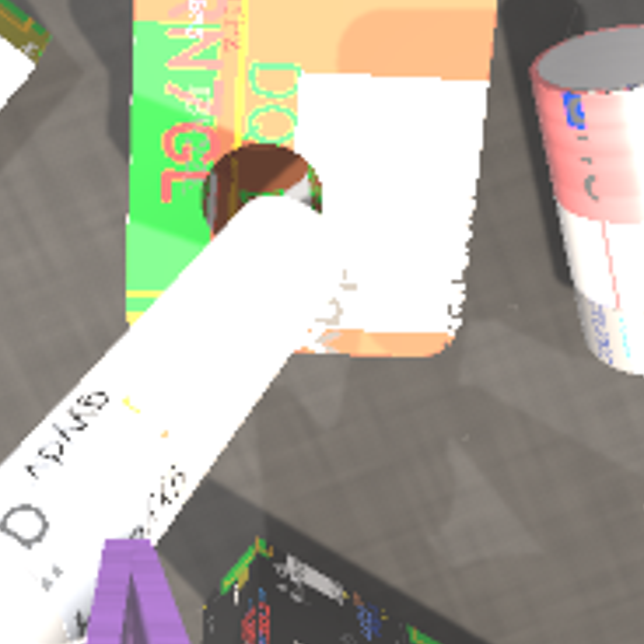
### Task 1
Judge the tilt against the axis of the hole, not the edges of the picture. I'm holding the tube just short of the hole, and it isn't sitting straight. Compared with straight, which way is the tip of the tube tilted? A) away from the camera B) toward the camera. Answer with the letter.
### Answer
B

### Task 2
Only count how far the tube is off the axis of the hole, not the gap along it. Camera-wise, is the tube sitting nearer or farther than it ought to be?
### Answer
farther

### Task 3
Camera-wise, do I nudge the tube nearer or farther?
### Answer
nearer

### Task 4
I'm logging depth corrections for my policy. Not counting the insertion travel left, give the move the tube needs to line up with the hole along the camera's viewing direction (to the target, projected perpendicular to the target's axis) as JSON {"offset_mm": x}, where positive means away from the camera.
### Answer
{"offset_mm": -5}

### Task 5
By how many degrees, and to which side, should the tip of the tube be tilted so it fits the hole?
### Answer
28° to the left

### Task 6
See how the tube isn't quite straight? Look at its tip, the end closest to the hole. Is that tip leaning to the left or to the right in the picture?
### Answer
Right

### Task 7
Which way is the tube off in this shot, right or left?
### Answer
It's off to the right.

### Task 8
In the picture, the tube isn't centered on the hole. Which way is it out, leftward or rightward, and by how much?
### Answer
Rightward, 4 mm
